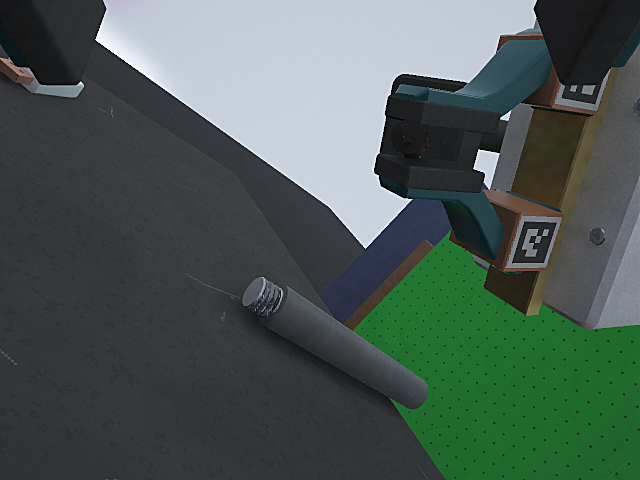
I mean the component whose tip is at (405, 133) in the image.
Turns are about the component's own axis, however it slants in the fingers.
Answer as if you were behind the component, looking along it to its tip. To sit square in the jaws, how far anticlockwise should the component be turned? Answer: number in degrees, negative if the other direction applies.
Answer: 17.9
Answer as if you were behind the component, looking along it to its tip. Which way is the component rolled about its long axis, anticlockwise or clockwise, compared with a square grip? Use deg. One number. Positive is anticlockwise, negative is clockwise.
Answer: -17.9
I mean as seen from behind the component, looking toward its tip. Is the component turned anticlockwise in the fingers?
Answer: no
